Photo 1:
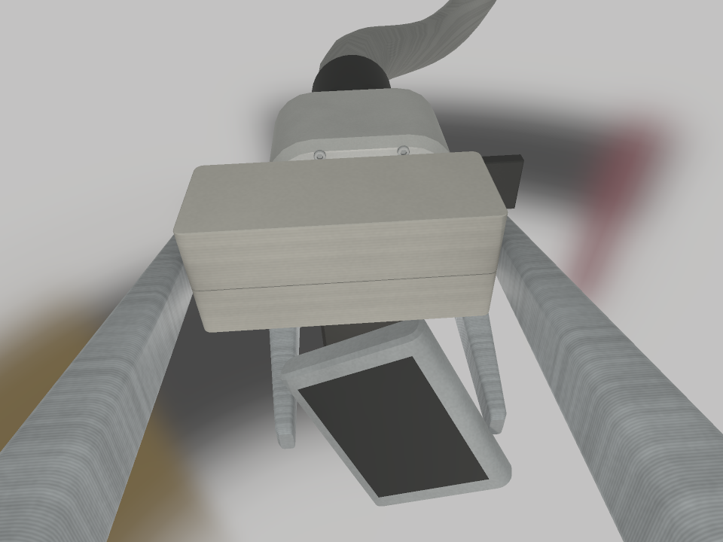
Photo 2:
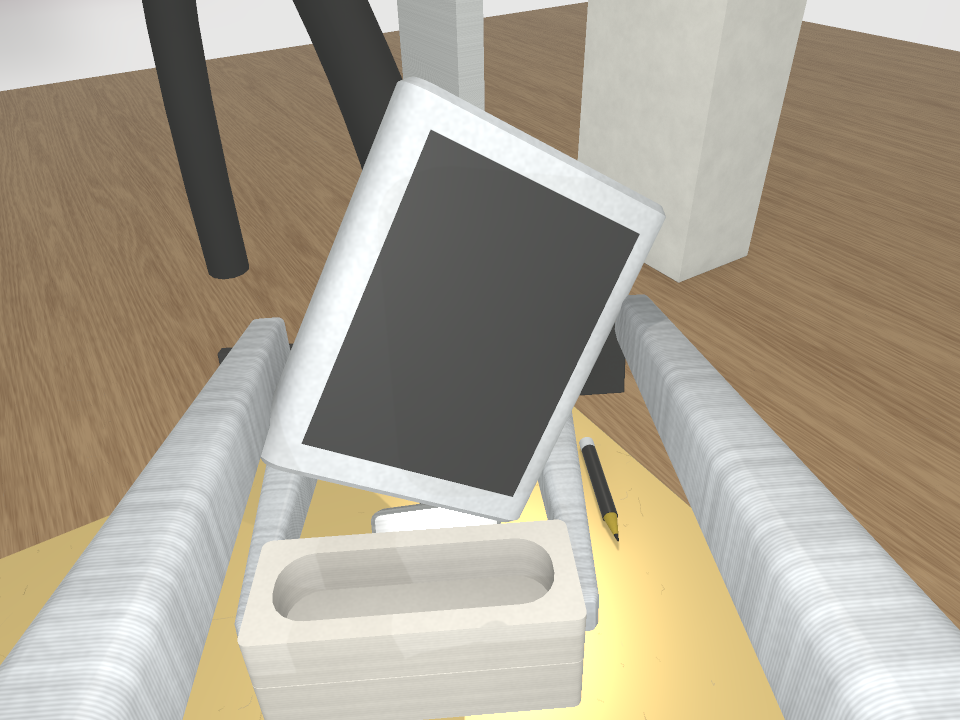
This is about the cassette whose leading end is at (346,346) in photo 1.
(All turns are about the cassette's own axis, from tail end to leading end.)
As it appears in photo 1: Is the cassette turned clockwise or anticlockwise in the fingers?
clockwise

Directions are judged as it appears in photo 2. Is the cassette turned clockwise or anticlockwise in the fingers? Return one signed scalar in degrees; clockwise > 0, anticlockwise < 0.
-19

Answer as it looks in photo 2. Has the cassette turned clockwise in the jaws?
no
